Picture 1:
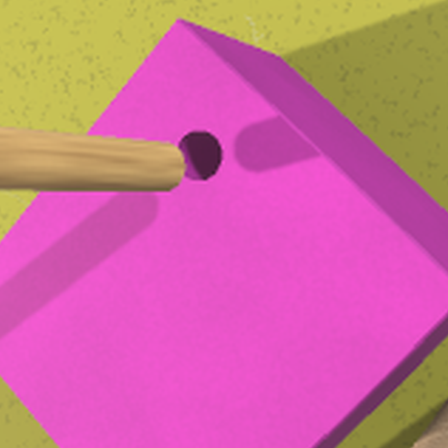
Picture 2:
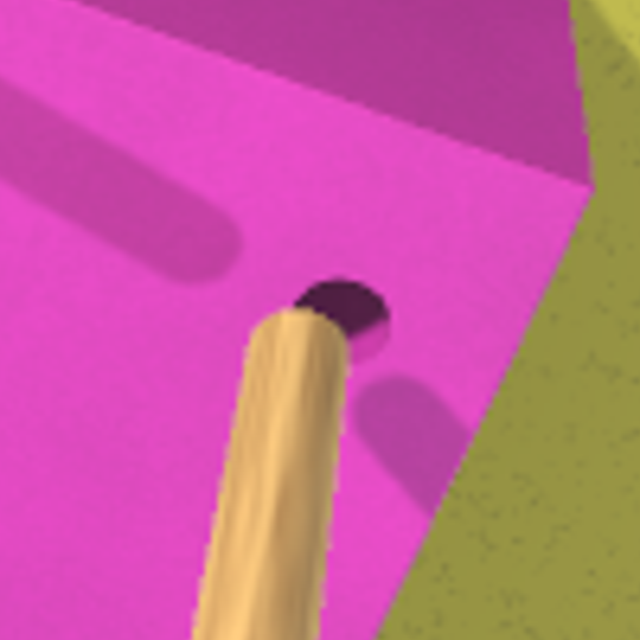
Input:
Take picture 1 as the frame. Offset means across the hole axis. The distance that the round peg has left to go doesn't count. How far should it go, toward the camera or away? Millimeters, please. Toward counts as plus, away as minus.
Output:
+2.1 mm
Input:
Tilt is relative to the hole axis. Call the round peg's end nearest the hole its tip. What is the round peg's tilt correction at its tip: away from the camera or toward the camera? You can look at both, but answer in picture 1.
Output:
The tip needs 2° away from the camera.
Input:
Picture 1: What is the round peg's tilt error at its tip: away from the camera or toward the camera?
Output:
The tip is off by 2° toward the camera.
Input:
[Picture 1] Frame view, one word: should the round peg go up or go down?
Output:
up
